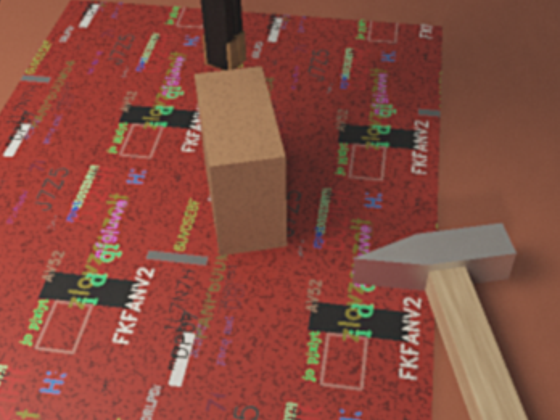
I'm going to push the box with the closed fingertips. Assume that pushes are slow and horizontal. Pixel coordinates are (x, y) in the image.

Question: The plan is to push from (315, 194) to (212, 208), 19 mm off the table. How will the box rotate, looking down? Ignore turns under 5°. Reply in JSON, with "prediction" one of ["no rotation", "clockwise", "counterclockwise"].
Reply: {"prediction": "clockwise"}
